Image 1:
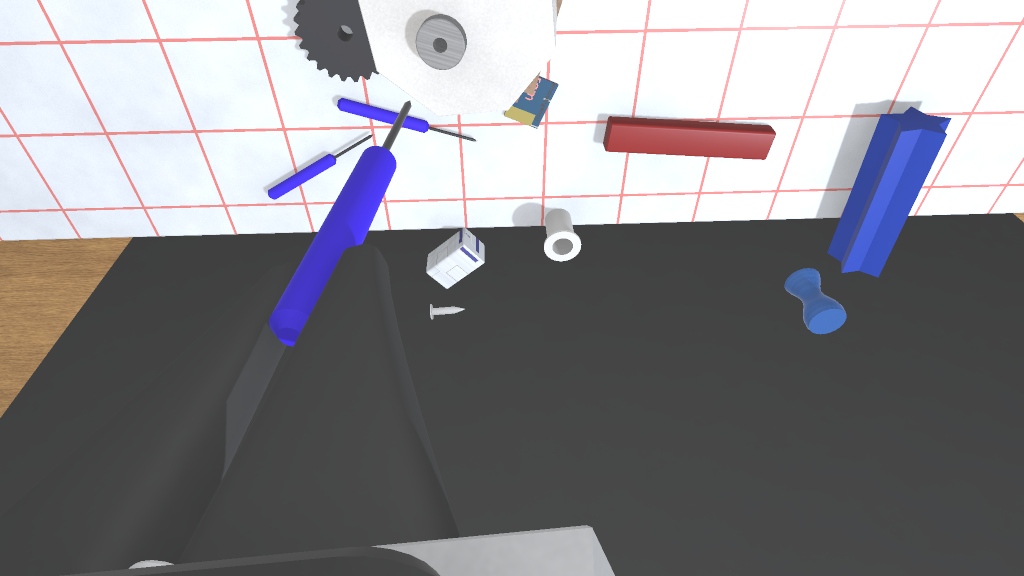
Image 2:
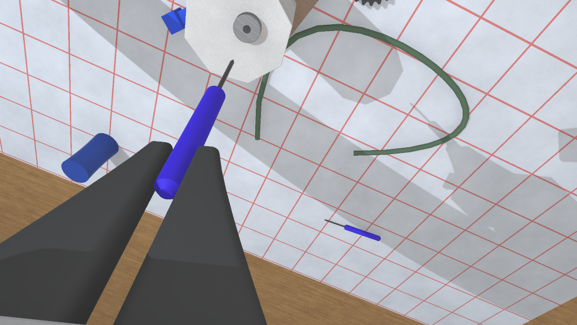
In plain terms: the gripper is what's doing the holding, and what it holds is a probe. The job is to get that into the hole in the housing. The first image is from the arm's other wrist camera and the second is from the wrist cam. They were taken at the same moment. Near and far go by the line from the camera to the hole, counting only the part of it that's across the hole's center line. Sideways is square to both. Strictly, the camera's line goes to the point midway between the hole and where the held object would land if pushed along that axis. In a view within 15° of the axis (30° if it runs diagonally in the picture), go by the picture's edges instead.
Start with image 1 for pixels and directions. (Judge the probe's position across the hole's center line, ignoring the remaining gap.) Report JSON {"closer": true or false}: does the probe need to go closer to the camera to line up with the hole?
{"closer": true}
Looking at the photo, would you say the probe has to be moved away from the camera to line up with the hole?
No
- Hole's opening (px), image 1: [440, 45]
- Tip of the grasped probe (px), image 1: [409, 101]
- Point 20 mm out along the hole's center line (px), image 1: [429, 66]
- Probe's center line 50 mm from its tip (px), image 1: [361, 196]
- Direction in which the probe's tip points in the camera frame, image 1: [0.07, -0.65, 0.76]
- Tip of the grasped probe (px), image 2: [233, 59]
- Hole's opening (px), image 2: [246, 29]
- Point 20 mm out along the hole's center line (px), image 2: [240, 41]
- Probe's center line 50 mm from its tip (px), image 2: [205, 114]
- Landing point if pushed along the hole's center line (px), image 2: [248, 29]
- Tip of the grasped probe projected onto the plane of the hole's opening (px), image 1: [437, 47]
